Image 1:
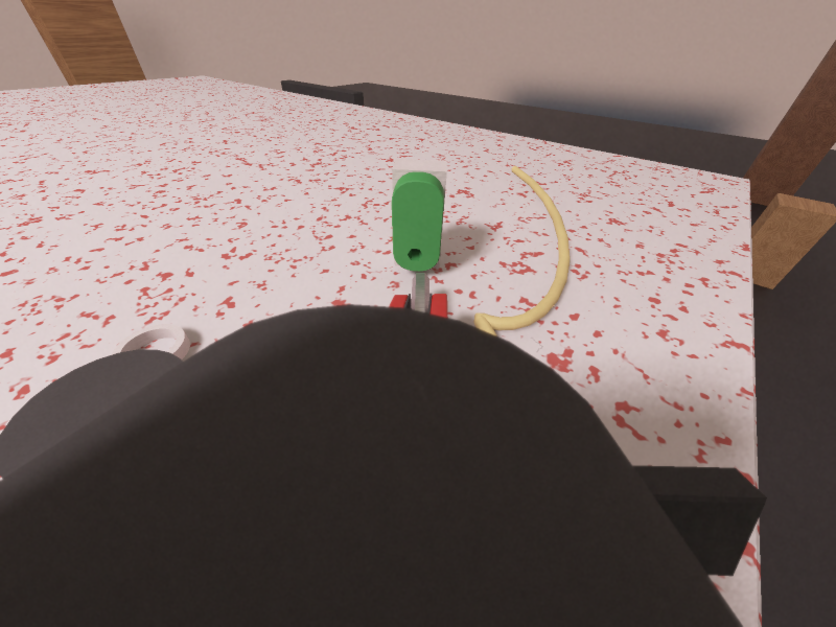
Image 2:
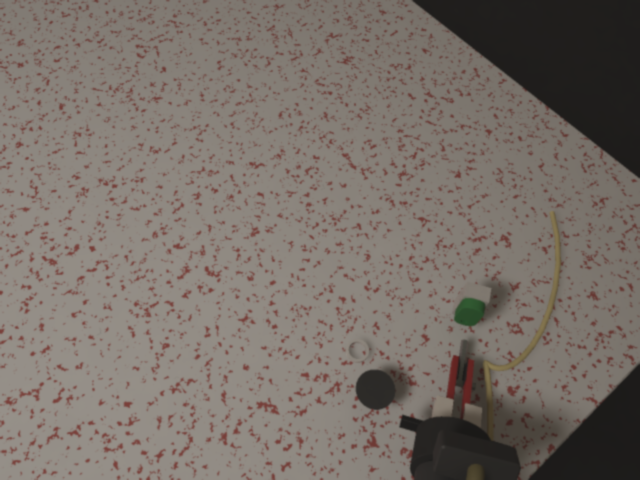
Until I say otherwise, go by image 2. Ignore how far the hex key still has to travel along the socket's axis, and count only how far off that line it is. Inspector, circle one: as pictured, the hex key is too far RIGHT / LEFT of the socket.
Right
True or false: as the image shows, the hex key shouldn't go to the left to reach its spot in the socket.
False
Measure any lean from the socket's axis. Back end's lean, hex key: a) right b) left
a
